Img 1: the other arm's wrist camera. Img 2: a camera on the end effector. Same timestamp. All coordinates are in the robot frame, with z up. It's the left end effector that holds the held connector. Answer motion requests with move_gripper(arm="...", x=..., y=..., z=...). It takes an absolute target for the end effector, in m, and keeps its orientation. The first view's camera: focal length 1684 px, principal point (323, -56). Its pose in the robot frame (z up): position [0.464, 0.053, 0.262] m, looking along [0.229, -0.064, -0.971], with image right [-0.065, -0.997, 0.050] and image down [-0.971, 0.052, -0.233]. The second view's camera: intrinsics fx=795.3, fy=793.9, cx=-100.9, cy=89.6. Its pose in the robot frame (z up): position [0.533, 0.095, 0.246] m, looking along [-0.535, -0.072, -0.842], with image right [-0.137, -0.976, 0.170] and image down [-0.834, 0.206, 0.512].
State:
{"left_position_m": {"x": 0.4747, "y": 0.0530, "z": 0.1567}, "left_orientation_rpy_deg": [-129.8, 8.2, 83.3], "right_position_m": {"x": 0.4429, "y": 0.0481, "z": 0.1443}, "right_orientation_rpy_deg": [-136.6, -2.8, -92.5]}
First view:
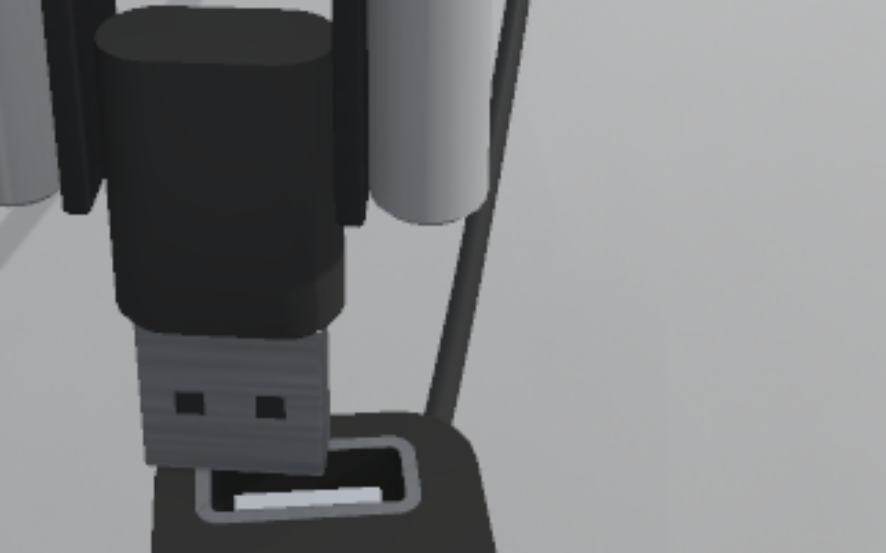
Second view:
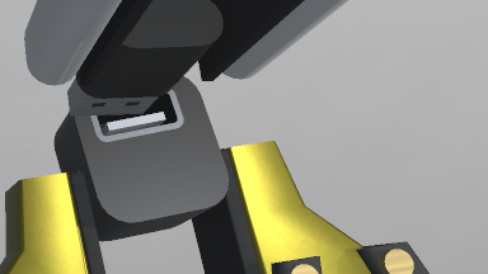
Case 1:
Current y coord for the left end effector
0.0530
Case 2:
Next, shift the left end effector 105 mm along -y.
move_gripper(arm="left", x=0.4747, y=-0.0520, z=0.1567)
